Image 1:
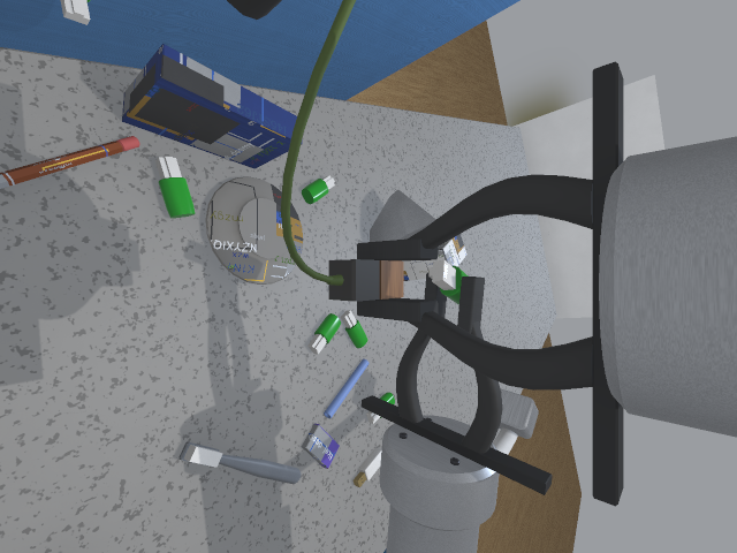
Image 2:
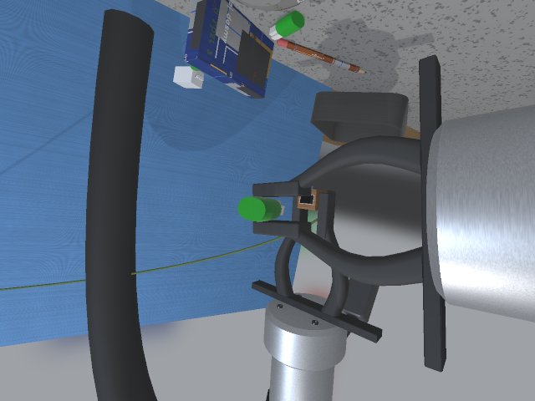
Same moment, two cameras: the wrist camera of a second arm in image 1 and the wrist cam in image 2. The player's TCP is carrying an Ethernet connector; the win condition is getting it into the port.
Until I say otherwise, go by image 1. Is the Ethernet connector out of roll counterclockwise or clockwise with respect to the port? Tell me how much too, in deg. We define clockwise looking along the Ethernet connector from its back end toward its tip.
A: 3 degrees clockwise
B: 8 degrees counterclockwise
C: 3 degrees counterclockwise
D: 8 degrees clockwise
D
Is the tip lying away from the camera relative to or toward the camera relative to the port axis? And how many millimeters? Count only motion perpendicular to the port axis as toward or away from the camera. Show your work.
Image 1: tip at (438, 270), port at (390, 279)
Image 2: tip at (276, 208), port at (306, 199)
Let g be the gap along the axis, d the offset away from image 1's camera, and s the offset downward in image 1
s ≈ -4.1 mm
In image 1 it looks 25.3 mm out along the axis: 0.63 g - 0.78 d - 0.02 s = 25.3
In image 2 it looks 6.9 mm across the axis (down is positive): -1.0 d + 0.08 s = 6.9
Solving: g = 31.1 mm, d = -7.2 mm
Answer: toward, 7.2 mm
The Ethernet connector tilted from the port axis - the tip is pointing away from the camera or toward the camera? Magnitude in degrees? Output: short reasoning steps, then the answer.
Tip at (438, 270)
20 mm back along its center line: (453, 283)
If it were straight, that would be at (456, 270)
The difference has a component of 1.5 px away from the camera
At about 1.58 px/mm, that's 1.5 / 1.58 = 0.9 mm
Its back end leans asin(0.9 / 20) = 3° that way, so its tip points toward the camera
Answer: toward, 3 degrees
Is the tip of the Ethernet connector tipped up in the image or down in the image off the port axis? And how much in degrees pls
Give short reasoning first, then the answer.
Tip at (438, 270)
20 mm back along its center line: (453, 283)
If it were straight, that would be at (456, 270)
The difference has a component of 12.3 px down in the image
At about 1.76 px/mm, that's 12.3 / 1.76 = 7.0 mm
Its back end leans asin(7.0 / 20) = 20° that way, so its tip points up in the image
Answer: up, 20 degrees
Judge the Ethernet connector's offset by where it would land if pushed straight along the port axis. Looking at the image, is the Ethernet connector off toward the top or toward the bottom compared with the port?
It's off toward the top of the image.
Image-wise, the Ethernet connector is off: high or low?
High
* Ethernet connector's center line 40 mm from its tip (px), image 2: (252, 208)
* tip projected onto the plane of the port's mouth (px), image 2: (301, 207)
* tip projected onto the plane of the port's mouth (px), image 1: (402, 270)
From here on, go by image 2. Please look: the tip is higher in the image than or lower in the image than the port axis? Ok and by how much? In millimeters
lower, 6.8 mm
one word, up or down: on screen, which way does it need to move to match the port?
up
